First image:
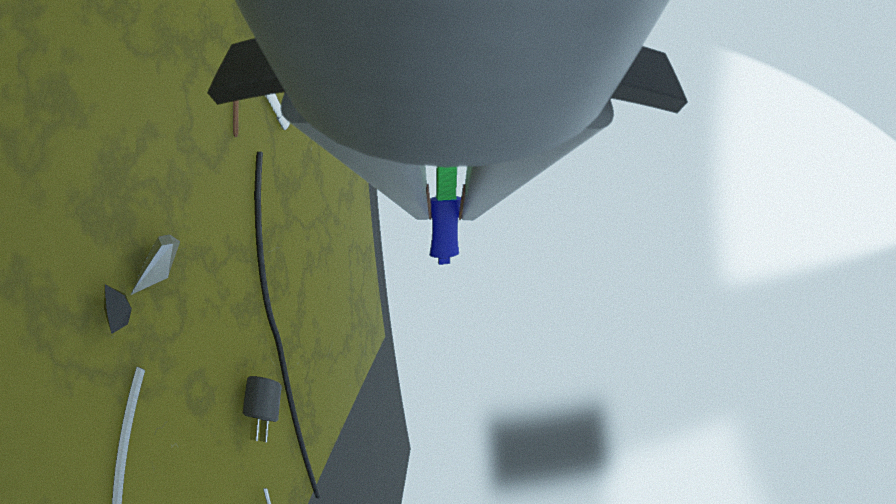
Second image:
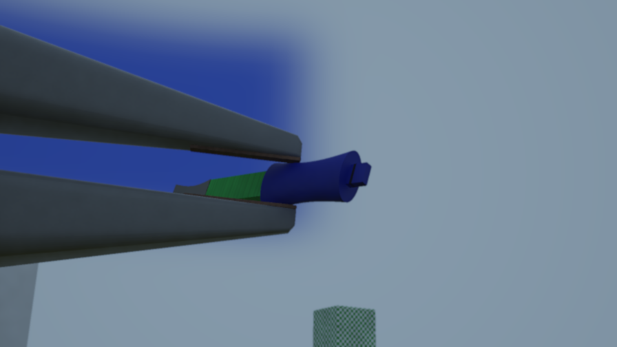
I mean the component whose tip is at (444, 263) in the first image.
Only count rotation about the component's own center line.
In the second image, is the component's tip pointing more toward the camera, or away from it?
toward
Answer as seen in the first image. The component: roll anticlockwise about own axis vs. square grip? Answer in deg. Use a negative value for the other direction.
15
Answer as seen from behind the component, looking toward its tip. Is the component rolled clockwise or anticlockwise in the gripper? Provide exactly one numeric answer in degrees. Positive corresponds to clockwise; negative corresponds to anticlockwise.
-15
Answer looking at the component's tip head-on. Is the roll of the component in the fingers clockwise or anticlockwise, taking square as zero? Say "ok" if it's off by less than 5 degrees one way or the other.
clockwise
